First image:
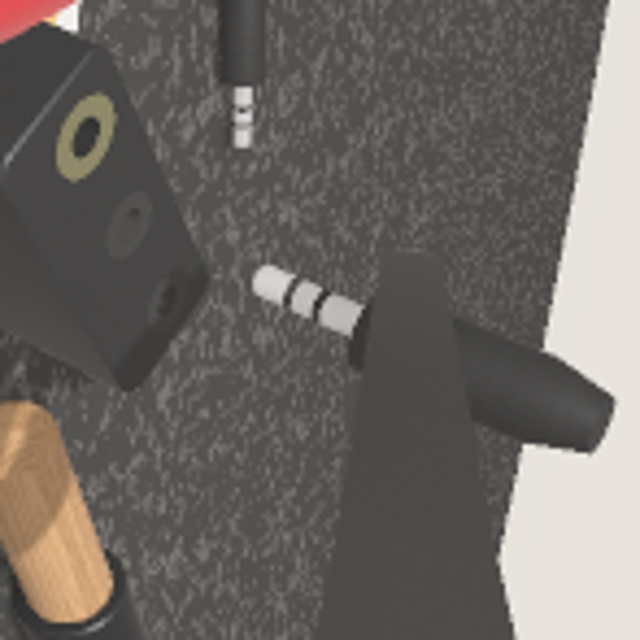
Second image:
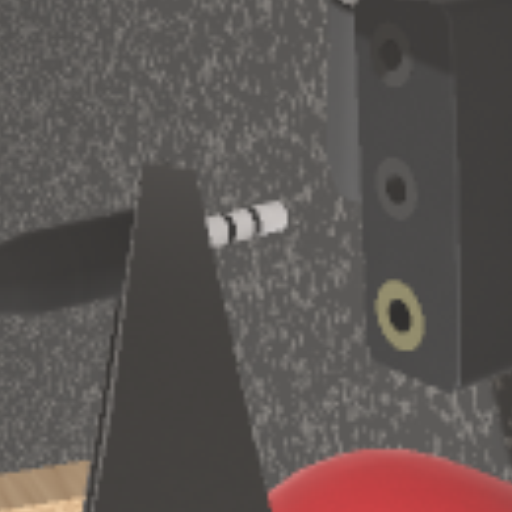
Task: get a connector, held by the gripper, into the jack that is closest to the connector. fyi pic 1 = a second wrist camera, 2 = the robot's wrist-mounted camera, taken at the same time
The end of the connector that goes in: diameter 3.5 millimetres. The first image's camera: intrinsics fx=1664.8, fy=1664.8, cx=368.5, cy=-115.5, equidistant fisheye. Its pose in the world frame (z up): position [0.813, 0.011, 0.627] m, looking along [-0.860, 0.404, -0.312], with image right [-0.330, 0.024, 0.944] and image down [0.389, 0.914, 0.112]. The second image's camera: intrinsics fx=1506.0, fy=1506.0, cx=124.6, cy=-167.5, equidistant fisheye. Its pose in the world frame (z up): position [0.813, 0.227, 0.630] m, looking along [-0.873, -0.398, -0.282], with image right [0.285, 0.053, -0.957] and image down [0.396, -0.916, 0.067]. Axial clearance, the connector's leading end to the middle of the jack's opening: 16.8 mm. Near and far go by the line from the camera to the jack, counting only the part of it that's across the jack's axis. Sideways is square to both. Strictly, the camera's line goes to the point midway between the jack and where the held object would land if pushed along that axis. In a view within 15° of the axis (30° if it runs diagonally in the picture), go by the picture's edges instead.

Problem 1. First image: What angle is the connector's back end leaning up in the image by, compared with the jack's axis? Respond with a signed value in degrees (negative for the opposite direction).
0
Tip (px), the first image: (258, 277)
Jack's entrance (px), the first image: (129, 225)
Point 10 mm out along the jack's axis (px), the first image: (203, 258)
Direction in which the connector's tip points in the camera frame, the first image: [-0.85, -0.27, 0.45]
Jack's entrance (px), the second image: (396, 188)
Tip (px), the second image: (282, 214)
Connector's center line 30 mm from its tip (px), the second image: (55, 268)
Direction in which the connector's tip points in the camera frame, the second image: [0.87, -0.07, 0.49]
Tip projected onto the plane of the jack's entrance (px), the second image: (392, 187)
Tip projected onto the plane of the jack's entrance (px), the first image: (132, 220)
